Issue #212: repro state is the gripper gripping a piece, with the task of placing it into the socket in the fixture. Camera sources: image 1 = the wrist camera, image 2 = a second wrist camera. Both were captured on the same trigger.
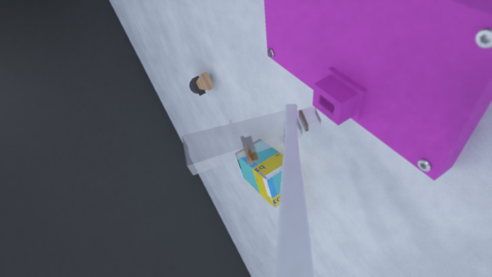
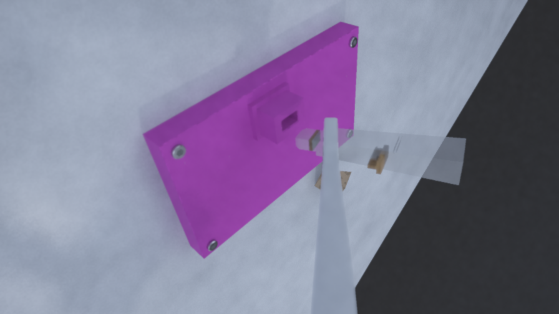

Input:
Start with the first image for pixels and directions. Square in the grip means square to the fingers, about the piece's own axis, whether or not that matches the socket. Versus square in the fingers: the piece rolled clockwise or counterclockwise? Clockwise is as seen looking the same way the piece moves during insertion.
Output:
Clockwise
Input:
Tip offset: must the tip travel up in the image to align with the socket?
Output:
Yes
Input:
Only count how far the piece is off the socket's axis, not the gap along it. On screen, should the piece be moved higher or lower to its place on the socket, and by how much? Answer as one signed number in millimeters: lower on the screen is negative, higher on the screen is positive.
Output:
+2.6 mm
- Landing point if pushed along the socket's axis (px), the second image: (283, 129)
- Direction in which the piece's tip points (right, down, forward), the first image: [0.96, -0.29, 0.02]
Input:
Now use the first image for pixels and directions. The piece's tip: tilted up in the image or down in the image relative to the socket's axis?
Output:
Down
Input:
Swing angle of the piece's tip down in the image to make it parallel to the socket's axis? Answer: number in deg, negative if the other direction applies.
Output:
-14
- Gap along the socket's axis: 8.5 mm
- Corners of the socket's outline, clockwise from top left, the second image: (281, 121), (297, 110), (298, 120), (283, 131)
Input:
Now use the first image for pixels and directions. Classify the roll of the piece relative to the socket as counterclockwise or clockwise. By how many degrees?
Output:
8 deg clockwise
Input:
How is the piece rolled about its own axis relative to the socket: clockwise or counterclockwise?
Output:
Clockwise
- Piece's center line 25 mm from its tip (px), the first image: (261, 133)
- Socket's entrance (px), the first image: (325, 104)
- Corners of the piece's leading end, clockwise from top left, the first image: (315, 107), (321, 120), (320, 125), (314, 112)
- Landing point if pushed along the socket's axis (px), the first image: (333, 107)
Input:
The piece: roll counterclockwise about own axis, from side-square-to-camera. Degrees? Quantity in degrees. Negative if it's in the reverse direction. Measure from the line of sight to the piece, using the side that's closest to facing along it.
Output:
+33
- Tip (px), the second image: (299, 137)
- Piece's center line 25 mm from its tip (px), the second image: (363, 147)
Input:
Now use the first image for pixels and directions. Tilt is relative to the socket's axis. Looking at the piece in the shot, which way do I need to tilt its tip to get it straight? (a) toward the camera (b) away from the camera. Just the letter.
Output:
b
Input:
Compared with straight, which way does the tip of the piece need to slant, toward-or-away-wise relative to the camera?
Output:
Away from the camera
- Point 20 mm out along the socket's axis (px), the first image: (289, 125)
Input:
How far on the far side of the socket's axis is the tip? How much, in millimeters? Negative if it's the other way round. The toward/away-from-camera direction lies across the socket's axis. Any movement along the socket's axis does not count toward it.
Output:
-3.8
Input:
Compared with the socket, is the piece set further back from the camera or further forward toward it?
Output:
Further forward
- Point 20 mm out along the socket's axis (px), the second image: (329, 141)
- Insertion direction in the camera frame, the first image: [0.83, -0.47, 0.30]
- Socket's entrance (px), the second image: (290, 121)
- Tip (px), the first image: (318, 116)
